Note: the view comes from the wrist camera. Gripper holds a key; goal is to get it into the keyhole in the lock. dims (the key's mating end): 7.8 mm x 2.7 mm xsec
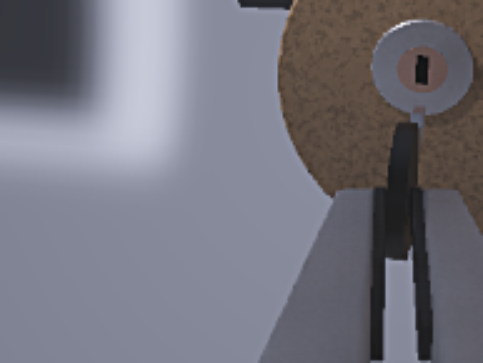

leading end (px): [419, 110]
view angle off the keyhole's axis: 23°
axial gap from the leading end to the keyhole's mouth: 10.2 mm
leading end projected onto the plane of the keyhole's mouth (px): [421, 93]
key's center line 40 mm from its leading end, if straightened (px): [408, 203]
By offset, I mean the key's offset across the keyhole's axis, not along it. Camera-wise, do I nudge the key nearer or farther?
nearer
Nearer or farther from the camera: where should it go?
nearer
